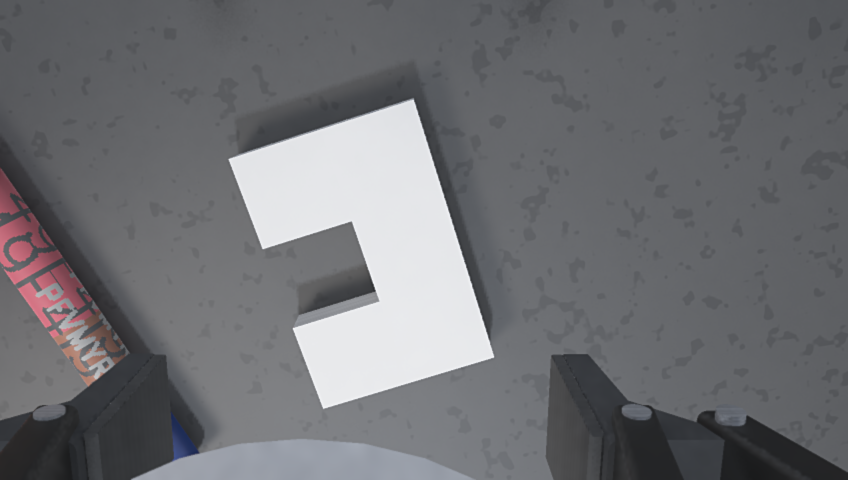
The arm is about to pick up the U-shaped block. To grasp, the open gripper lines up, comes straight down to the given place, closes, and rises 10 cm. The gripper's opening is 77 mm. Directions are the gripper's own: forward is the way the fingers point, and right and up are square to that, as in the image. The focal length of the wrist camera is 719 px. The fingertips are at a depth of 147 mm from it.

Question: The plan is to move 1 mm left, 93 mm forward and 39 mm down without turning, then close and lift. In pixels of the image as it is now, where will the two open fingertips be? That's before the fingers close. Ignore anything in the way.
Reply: [265, 387] and [490, 387]

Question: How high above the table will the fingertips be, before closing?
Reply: 3 mm

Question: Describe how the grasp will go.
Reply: It slips out as the fingers close.
